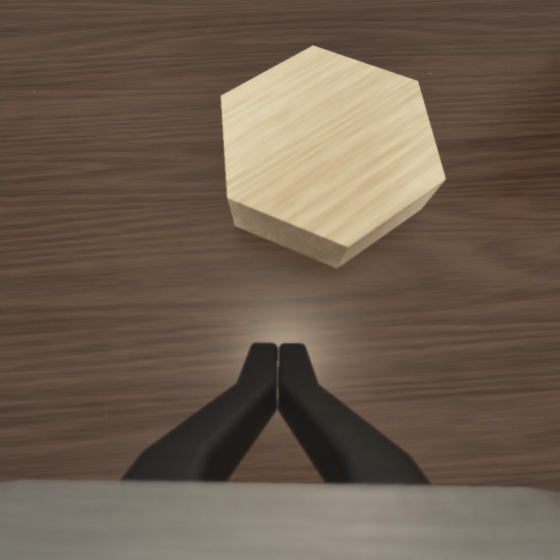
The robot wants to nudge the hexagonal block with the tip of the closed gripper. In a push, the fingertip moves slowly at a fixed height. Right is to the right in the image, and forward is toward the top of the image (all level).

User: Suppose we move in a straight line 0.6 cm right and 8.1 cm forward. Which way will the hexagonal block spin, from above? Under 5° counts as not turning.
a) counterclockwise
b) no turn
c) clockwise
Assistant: c

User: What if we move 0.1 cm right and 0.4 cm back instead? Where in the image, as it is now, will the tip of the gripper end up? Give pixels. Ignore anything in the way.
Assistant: (280, 371)
